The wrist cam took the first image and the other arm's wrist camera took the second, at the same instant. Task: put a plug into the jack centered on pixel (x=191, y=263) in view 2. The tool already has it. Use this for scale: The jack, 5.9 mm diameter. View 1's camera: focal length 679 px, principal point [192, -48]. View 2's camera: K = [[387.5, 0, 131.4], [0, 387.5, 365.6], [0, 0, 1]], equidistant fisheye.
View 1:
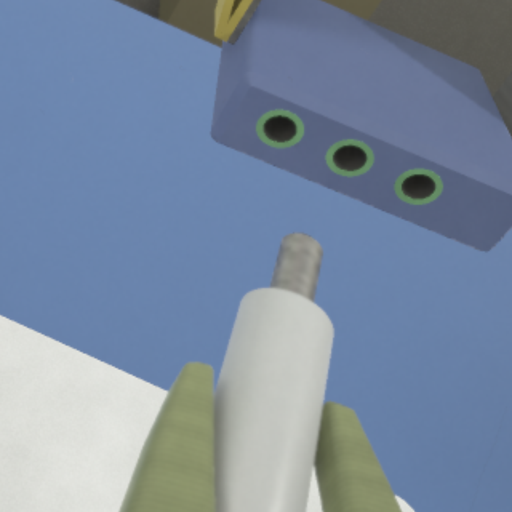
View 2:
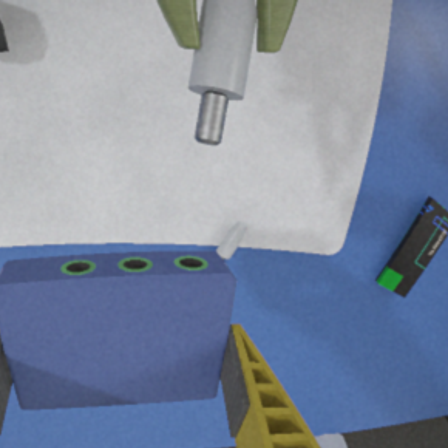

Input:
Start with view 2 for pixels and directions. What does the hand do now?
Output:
Tilt the plug's back end 7 deg left and 11 deg closer to the camera, pivoting on its tip. Move the plug 2 mm left and 6 mm farther from the camera. Then slide it straight in.
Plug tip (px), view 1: [303, 243]
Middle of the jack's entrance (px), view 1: [280, 129]
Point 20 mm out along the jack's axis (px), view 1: [280, 217]
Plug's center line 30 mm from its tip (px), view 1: [244, 505]
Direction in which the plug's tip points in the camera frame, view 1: [0.32, -0.47, 0.82]
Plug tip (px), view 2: [206, 144]
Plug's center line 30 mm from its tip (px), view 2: [228, 12]
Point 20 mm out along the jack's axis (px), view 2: [196, 182]
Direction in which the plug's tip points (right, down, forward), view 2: [-0.14, 0.86, 0.49]
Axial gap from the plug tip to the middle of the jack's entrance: 30 mm
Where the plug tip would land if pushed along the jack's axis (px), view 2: [197, 274]
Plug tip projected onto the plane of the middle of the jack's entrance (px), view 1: [296, 102]
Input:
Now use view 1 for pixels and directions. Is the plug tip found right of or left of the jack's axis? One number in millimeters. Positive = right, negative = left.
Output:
+3
